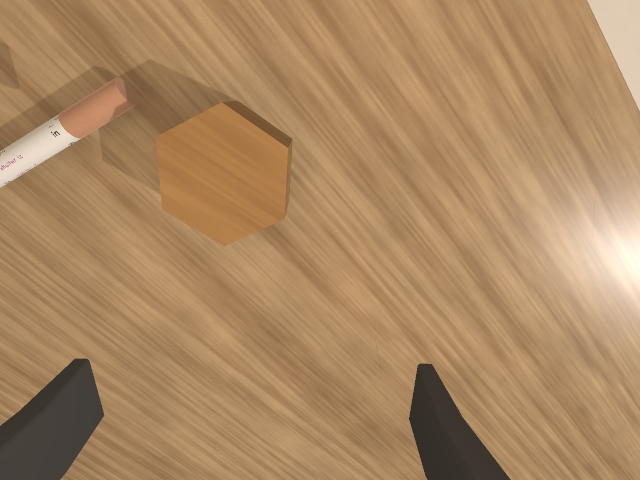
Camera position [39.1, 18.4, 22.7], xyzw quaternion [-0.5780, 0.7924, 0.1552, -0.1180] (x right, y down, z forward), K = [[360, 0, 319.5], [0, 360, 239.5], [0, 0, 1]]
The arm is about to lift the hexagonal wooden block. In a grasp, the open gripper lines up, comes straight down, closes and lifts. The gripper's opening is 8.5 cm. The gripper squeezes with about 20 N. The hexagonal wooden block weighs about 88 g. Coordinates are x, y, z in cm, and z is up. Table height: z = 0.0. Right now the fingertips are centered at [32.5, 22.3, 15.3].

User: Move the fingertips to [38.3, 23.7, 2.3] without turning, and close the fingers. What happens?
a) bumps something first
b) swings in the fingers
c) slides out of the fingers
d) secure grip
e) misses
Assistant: d

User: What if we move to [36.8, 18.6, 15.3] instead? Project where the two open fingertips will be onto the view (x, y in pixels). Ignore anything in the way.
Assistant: [144, 201] and [539, 210]

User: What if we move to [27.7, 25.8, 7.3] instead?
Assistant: [169, 355] and [329, 358]
